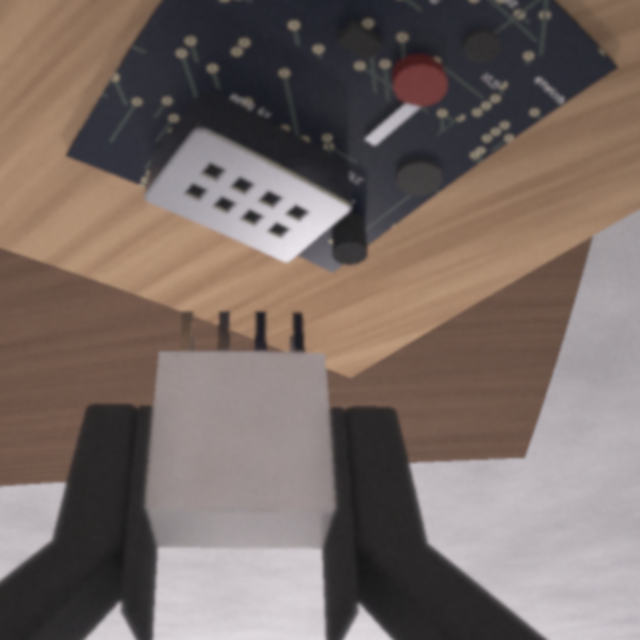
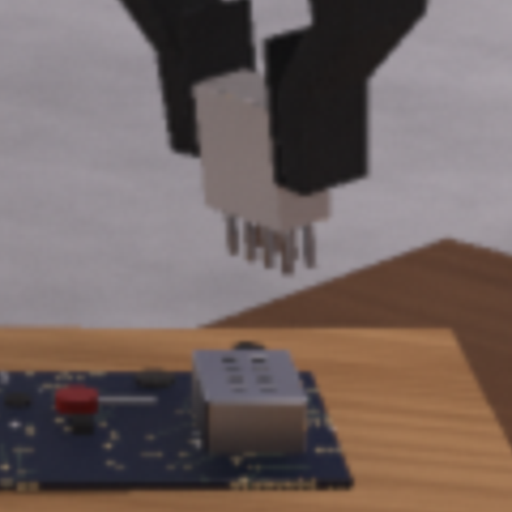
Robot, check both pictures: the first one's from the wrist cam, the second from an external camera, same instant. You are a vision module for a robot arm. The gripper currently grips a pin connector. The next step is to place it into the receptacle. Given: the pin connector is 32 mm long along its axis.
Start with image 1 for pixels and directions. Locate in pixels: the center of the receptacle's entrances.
(247, 202)

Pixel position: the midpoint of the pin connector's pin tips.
(242, 326)

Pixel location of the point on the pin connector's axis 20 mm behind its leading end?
(240, 446)

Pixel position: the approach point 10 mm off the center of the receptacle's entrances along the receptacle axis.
(244, 250)

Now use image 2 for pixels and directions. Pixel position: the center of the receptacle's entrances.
(248, 374)

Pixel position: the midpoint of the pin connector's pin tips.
(272, 260)

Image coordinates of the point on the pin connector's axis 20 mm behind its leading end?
(263, 152)

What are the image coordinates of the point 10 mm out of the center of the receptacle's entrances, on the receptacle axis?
(250, 321)

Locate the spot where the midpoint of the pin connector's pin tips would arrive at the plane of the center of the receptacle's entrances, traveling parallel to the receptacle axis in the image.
(268, 369)

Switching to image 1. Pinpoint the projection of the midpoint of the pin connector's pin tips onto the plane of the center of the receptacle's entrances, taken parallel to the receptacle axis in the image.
(248, 222)

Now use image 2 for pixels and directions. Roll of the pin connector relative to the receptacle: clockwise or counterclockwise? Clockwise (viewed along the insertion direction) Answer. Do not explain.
counterclockwise

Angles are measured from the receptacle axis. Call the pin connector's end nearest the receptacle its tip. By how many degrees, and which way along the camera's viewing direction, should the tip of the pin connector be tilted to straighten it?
3° toward the camera

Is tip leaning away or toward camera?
away

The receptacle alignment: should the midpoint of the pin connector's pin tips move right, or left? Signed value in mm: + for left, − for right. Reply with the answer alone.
+3.4

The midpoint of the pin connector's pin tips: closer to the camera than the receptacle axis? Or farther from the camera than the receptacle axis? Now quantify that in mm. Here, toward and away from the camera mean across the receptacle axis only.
3.1 mm farther

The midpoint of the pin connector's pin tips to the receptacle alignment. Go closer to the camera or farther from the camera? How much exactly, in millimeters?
3.1 mm closer

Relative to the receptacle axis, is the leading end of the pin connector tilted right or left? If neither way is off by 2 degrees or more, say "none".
right

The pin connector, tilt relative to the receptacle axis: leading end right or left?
right
